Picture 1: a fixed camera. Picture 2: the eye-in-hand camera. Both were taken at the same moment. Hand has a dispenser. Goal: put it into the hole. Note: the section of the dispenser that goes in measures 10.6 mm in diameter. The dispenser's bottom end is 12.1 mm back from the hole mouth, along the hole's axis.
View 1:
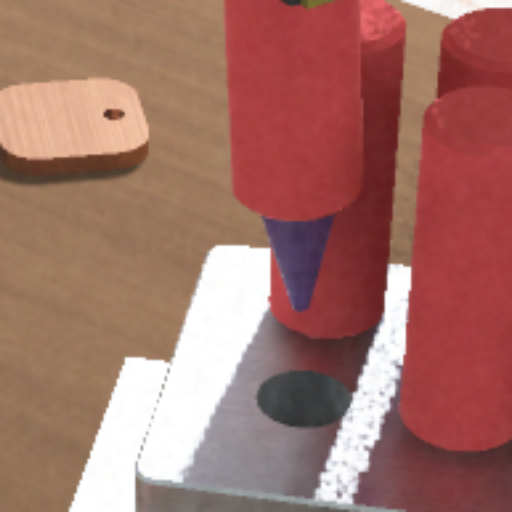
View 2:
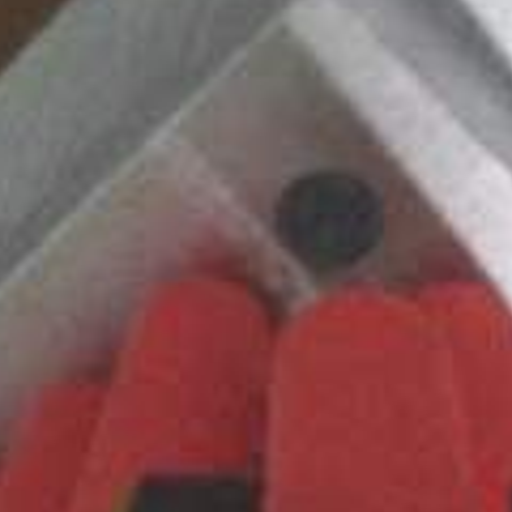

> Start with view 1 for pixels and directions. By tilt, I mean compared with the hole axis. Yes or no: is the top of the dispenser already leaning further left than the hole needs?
yes

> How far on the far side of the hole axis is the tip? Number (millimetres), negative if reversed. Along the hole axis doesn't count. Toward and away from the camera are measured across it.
+3

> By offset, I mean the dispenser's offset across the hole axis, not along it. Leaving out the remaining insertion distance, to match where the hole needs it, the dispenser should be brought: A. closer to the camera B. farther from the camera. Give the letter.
A

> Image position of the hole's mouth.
[303, 398]

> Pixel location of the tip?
[300, 306]

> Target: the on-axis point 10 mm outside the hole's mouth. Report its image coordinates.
[307, 334]

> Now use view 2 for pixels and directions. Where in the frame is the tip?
[353, 282]

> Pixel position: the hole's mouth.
[329, 221]

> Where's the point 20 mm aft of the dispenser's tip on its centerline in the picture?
[361, 382]

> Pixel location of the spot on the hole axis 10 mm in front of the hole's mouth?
[325, 263]

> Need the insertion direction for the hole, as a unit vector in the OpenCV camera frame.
[0.00, -0.42, 0.91]

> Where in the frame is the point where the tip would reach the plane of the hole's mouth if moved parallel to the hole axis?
[355, 230]

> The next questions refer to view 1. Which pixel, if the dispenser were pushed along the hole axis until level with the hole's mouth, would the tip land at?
[296, 384]

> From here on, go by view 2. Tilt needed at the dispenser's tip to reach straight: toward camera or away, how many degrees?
Toward, 2°

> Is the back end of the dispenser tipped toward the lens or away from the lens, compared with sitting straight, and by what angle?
Toward the lens, 2°
